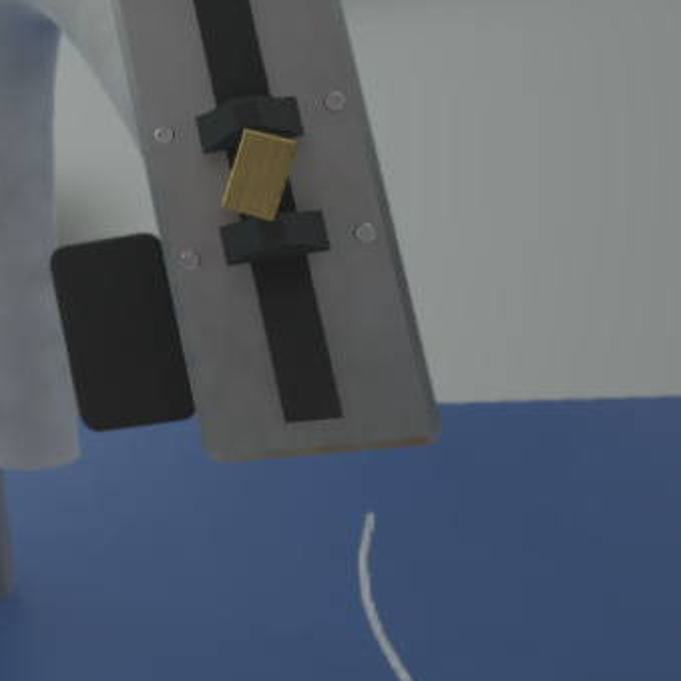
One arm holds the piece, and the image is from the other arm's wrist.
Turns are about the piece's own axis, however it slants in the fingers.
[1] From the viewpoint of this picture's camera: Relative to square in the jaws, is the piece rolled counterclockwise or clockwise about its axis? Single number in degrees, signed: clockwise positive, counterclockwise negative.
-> 27
